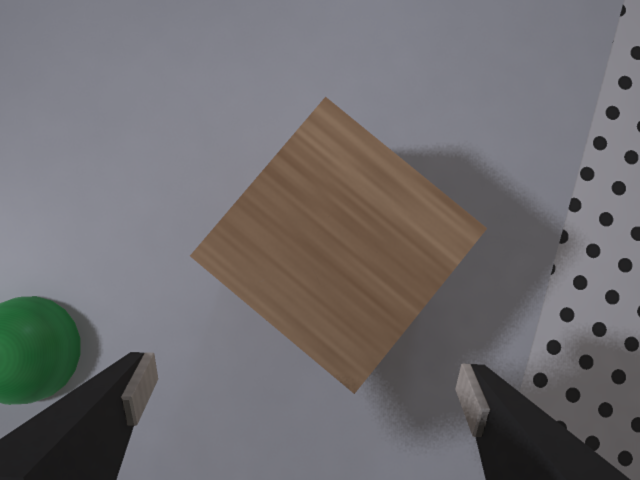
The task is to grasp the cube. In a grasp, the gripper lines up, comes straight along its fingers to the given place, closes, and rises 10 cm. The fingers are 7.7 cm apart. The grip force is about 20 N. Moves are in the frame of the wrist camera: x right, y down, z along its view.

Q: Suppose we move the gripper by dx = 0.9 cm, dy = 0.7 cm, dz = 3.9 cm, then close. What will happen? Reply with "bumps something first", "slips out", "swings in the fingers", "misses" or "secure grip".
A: slips out

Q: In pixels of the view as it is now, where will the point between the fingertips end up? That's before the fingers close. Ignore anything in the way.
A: [336, 358]

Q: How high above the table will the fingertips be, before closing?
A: 2.1 cm
